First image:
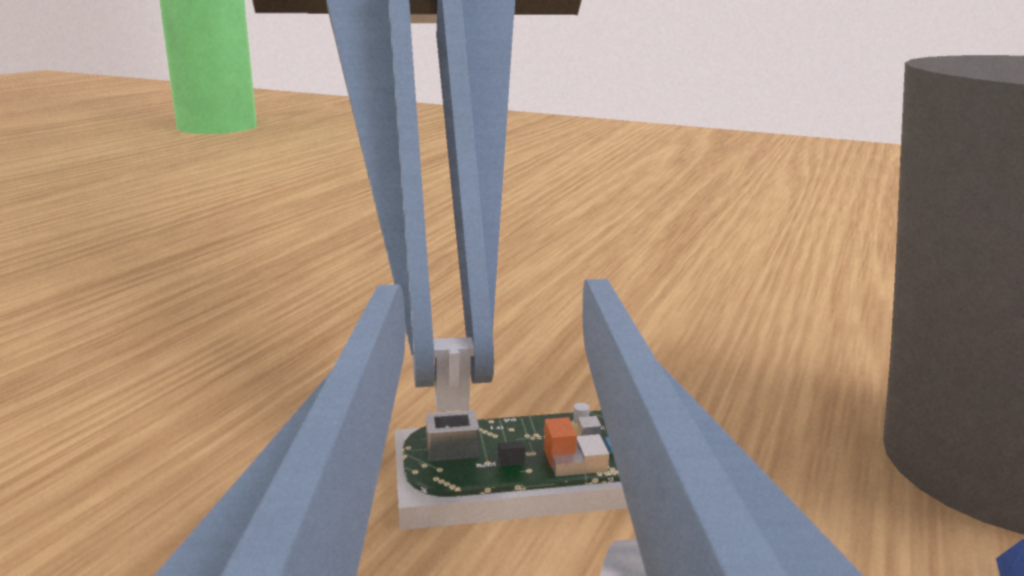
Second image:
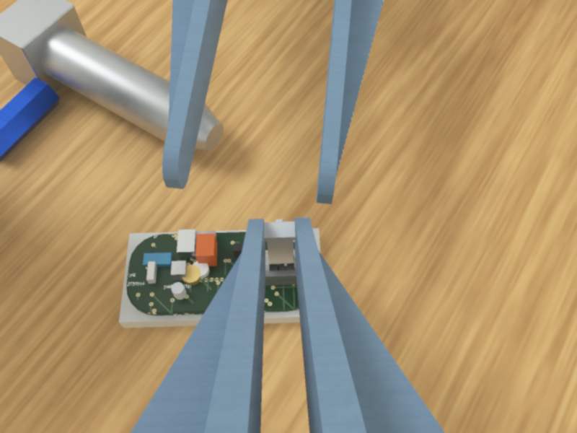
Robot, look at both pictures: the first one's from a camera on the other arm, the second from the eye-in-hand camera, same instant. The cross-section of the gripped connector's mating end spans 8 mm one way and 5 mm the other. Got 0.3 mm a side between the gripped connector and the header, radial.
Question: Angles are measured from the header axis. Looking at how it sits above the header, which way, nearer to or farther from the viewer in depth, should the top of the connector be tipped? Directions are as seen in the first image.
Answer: Away from the viewer

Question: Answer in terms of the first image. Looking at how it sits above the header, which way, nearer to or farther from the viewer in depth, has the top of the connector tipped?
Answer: Toward the viewer

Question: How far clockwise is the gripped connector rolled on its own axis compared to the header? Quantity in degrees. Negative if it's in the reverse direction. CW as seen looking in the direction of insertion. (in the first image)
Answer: 0

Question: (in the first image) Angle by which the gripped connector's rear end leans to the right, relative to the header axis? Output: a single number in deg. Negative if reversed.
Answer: 1
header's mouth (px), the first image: [451, 421]
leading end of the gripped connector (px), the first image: [452, 405]
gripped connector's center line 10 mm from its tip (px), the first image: [452, 370]
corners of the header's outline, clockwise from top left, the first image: [433, 416], [467, 414], [470, 425], [435, 428]
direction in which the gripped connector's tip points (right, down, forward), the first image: [-0.04, 0.91, 0.42]
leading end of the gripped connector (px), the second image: [281, 257]
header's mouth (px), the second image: [281, 262]
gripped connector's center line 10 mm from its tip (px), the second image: [280, 241]
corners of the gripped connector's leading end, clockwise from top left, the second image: [269, 251], [293, 250], [293, 263], [269, 264]
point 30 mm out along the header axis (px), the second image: [280, 219]
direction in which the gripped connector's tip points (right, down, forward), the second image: [0.01, 0.53, 0.85]
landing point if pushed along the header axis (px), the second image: [281, 262]
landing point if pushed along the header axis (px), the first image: [452, 421]
